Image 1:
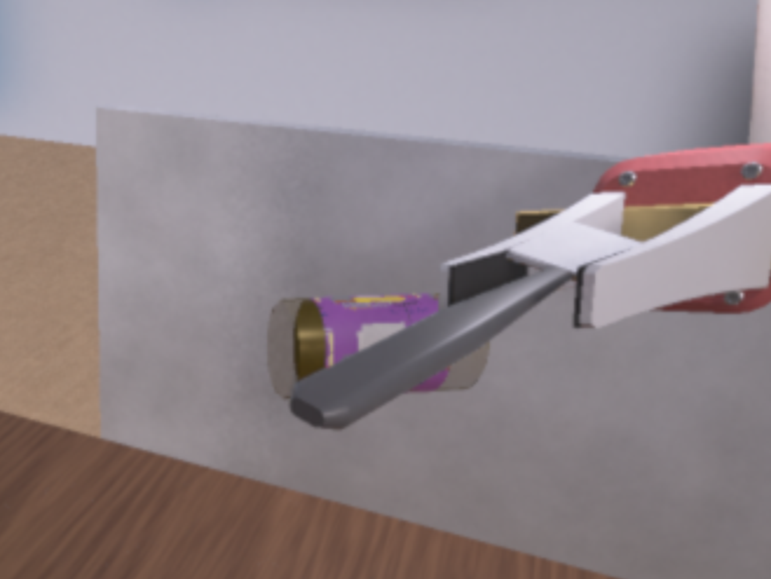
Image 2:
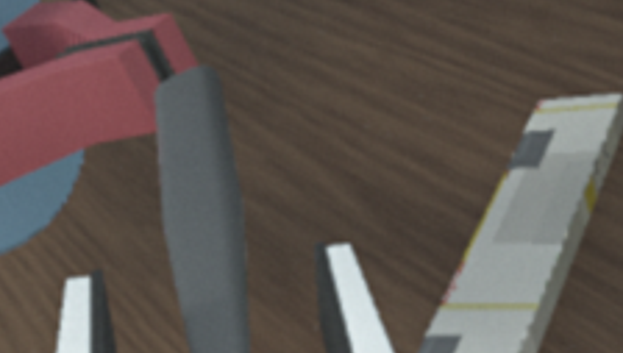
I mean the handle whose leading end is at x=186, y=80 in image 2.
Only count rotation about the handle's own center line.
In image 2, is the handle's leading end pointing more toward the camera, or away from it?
away
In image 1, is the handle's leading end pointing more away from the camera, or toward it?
toward
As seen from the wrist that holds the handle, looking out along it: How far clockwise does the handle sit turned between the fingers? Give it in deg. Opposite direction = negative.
-19
